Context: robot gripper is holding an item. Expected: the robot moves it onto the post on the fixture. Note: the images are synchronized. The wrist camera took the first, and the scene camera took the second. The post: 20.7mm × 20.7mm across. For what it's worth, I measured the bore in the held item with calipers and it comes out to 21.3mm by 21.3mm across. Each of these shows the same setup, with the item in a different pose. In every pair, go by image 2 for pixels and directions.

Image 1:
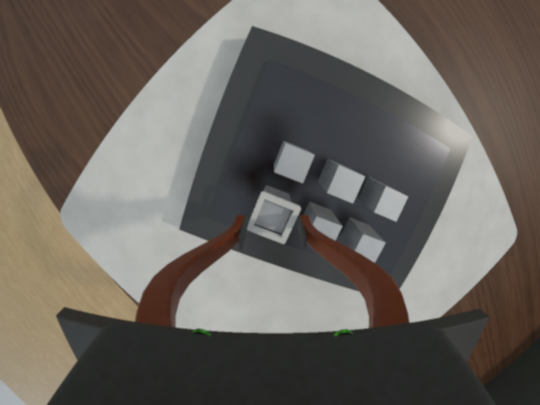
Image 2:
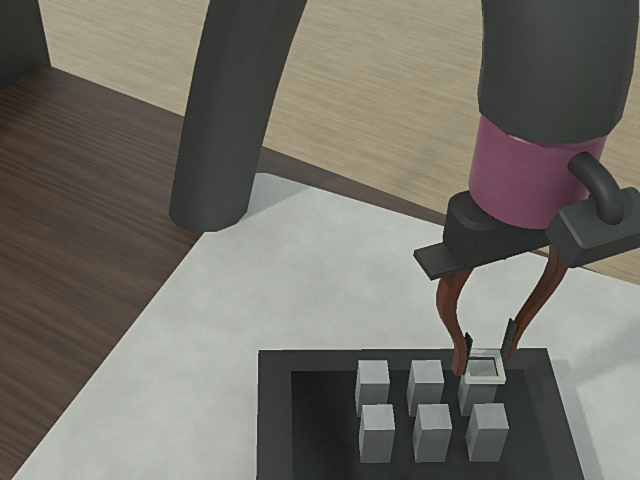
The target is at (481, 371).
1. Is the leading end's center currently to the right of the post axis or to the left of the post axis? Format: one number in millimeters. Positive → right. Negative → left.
0
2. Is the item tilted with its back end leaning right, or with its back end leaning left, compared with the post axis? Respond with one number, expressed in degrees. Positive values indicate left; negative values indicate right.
0.0
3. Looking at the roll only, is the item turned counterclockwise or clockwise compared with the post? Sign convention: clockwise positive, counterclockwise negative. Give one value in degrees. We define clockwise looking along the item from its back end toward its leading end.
+1.2
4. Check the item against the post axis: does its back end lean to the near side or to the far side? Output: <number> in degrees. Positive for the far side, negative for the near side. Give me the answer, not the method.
0.0
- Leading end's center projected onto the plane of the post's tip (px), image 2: (481, 371)

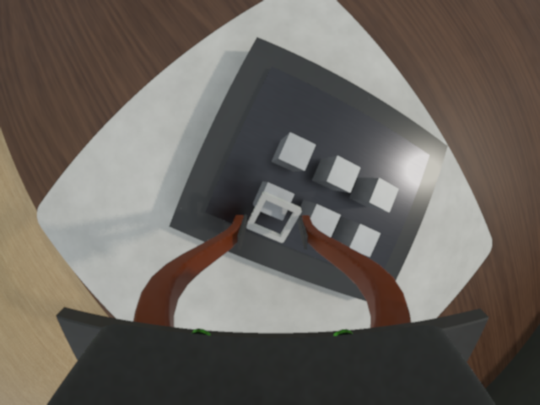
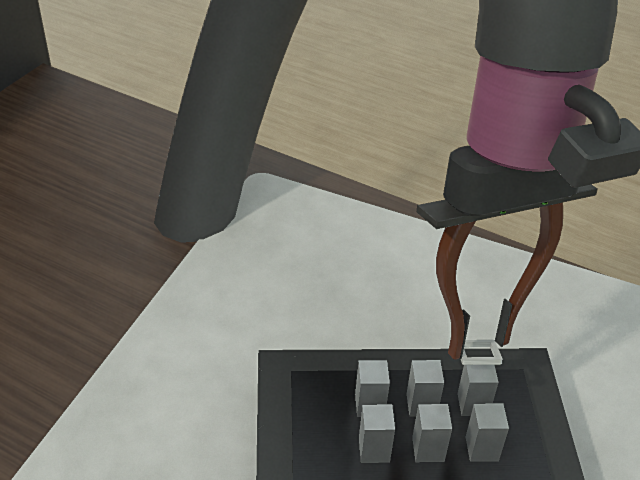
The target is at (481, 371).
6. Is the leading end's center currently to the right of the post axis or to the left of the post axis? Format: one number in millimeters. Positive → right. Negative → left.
-5
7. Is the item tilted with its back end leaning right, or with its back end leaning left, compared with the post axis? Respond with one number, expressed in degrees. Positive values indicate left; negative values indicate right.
+7.7
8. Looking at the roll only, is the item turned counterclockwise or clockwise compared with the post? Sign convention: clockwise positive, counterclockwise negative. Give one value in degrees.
+0.7
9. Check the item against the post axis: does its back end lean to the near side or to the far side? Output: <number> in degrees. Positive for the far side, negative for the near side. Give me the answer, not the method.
+18.7
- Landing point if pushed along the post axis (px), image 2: (476, 360)

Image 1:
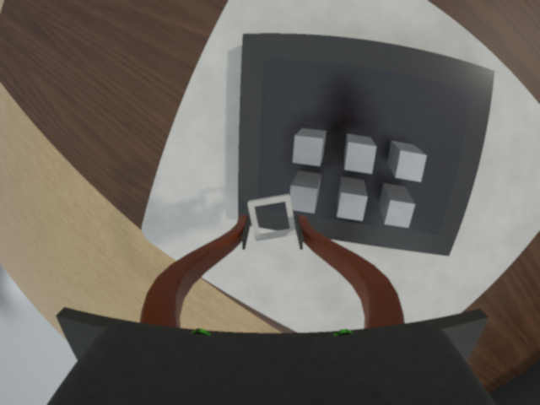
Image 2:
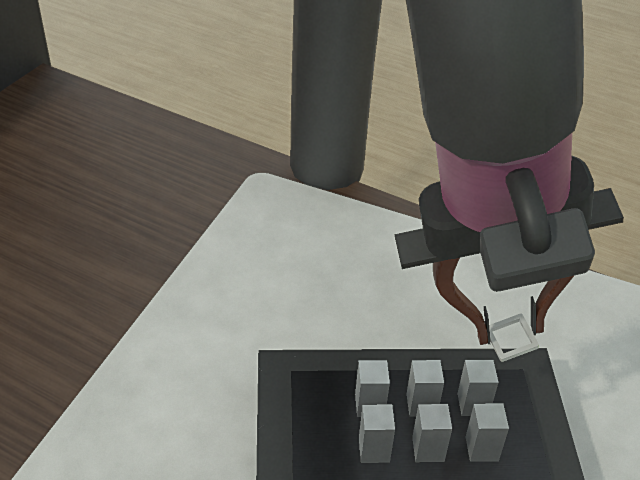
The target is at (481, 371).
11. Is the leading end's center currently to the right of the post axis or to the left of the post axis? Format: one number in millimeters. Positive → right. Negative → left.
+14
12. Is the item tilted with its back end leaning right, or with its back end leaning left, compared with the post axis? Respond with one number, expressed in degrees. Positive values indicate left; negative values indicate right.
+8.9
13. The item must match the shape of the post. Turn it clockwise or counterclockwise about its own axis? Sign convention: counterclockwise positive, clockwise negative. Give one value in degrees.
-14.3
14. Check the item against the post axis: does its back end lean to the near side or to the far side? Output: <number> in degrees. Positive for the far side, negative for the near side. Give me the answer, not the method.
-13.5
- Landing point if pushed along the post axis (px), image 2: (503, 368)

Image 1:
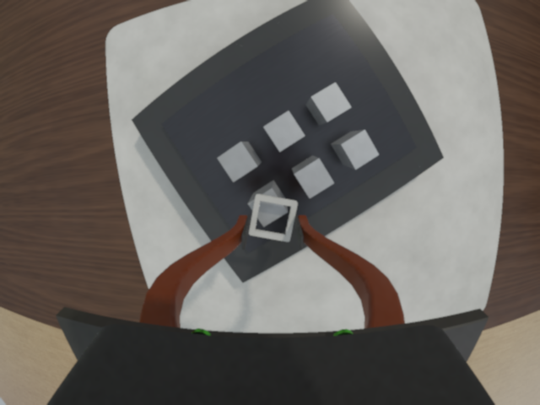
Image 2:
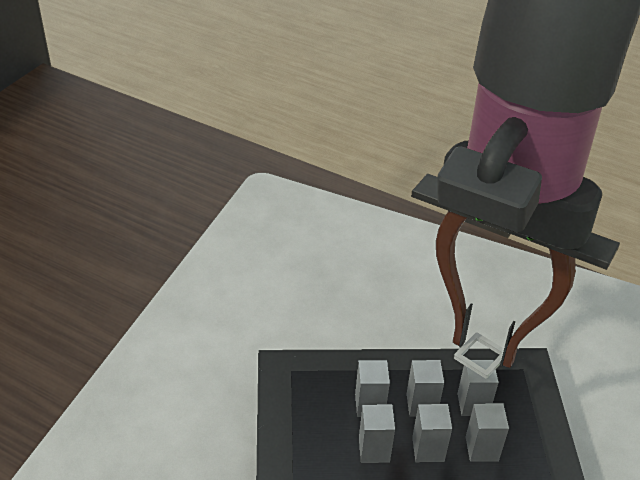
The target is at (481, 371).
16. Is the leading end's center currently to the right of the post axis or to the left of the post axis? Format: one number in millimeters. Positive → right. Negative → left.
-3
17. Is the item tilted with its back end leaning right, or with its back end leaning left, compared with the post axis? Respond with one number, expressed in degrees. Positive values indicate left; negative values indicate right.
+1.7
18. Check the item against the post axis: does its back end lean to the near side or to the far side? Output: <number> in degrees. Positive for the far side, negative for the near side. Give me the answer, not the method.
-1.3
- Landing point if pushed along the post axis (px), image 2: (479, 364)
